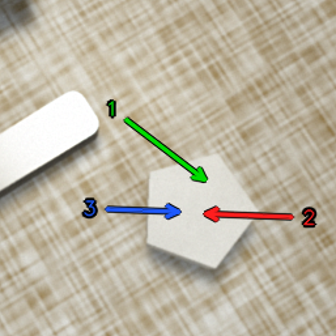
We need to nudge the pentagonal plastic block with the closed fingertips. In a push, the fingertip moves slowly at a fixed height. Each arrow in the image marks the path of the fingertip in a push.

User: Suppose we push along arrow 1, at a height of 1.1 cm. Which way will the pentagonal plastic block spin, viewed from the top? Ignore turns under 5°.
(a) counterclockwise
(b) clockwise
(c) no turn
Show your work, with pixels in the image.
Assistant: The push goes from [126, 120] to [204, 179].
In the image, it goes mostly right.
The center of mass is at [195, 211].
The push's line passes above the center of mass.
Pushing right, above the center of mass, turns it clockwise.
Answer: b
